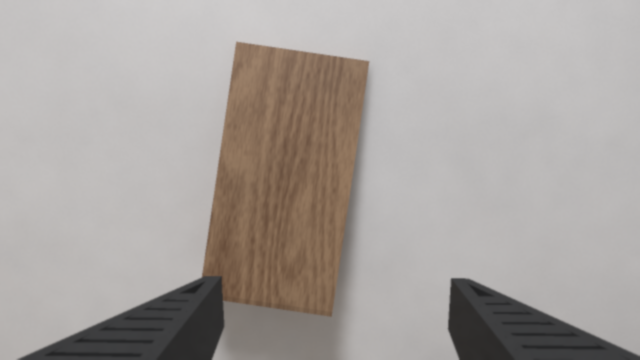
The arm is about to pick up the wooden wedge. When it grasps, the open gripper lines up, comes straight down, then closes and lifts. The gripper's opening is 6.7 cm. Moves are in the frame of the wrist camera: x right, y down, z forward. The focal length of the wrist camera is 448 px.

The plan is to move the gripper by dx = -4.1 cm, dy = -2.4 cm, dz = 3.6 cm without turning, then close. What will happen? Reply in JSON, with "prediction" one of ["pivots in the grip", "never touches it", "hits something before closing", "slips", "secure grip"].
{"prediction": "hits something before closing"}

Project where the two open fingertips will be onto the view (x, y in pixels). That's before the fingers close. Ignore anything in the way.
[134, 211] and [311, 212]

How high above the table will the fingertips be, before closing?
1.3 cm

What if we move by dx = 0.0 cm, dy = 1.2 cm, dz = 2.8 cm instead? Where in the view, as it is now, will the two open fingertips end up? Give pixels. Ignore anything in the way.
[239, 314] and [426, 316]

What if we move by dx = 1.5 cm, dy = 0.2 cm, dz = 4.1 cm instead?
[285, 278] and [457, 279]

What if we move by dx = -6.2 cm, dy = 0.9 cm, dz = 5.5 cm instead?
[103, 287] and [261, 289]

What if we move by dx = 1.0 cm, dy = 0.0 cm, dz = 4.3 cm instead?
[272, 272] and [443, 273]

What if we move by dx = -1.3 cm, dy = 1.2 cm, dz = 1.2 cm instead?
[190, 328] and [397, 331]

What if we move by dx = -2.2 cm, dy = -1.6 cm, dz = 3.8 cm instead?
[188, 234] and [362, 234]
